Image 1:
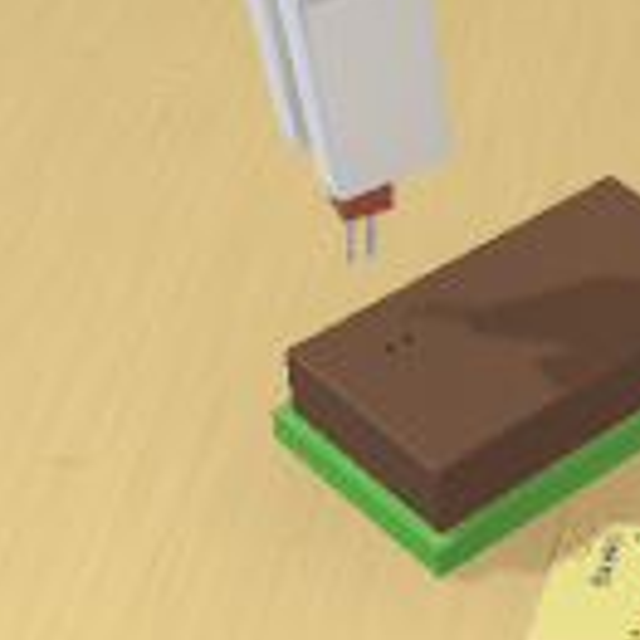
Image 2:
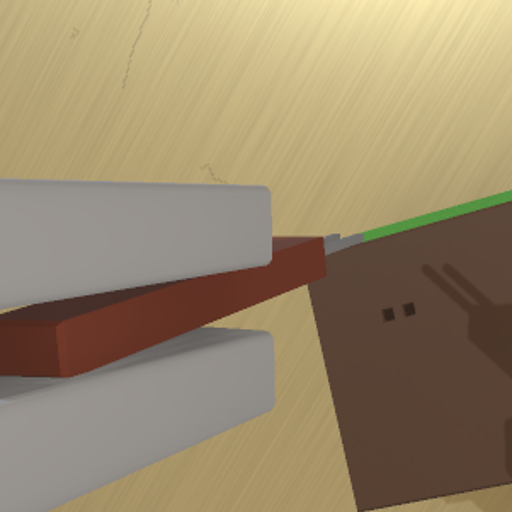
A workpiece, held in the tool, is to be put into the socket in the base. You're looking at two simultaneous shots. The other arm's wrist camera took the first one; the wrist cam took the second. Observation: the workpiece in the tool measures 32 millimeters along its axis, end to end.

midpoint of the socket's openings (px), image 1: (400,342)
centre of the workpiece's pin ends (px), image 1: (360,258)
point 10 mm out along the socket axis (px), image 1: (395,274)
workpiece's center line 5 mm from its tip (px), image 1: (361,225)
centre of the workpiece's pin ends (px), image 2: (348,237)
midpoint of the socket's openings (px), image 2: (398,312)
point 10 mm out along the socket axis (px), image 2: (334,334)
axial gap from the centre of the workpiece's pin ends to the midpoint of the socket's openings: 6.7 mm
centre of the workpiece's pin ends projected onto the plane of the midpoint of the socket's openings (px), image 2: (390,230)
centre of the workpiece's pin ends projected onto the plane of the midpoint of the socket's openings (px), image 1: (363,302)
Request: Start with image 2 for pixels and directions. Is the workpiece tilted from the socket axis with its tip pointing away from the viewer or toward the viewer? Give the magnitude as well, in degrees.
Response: away, 2°
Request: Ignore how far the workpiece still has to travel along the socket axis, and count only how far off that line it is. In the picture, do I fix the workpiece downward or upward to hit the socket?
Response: Fix it downward in the picture.
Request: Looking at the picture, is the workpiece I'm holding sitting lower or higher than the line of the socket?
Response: higher
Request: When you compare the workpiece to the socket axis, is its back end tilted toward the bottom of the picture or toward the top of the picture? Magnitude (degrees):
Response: down, 6°
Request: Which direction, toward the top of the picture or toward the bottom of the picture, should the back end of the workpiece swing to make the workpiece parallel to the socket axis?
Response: up
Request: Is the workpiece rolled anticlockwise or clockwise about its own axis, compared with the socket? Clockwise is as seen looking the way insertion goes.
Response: clockwise
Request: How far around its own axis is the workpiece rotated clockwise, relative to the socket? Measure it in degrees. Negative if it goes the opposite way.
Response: 13
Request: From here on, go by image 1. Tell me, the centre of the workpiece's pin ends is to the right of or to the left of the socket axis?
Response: left
